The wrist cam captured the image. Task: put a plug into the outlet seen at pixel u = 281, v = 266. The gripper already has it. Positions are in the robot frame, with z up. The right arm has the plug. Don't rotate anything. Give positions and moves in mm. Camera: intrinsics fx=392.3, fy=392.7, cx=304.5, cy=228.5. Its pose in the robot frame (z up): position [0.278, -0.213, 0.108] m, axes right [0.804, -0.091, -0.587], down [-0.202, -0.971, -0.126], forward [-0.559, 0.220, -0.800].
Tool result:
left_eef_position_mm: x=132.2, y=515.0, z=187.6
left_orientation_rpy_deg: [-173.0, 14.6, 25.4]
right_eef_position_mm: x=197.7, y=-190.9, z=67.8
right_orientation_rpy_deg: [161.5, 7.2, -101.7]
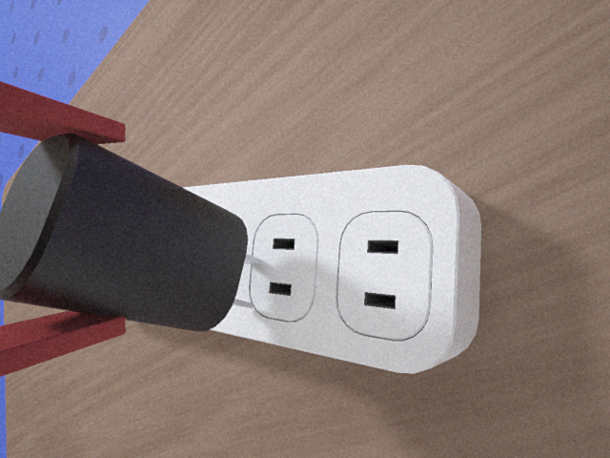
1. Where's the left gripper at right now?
x=132.2, y=515.0, z=187.6
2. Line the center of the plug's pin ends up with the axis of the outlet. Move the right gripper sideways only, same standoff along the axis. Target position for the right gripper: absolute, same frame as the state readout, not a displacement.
x=208.5, y=-187.3, z=67.8
